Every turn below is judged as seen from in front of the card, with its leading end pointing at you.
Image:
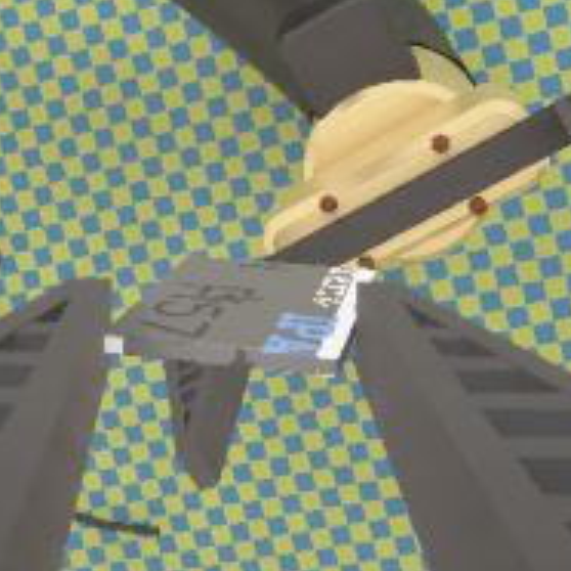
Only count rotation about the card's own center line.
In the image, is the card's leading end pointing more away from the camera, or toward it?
Away
